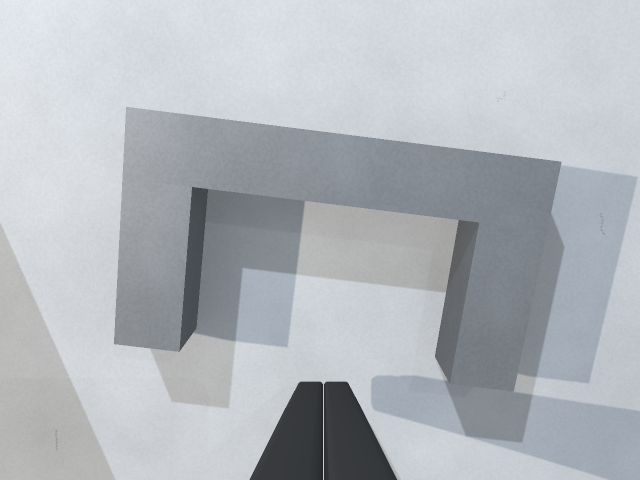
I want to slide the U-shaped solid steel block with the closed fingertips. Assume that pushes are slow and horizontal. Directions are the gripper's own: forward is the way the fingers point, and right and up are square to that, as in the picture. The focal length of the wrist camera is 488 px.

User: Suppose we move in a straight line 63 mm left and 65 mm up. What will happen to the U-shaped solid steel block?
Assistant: It slides, and turns clockwise by about 30° (seen from above).
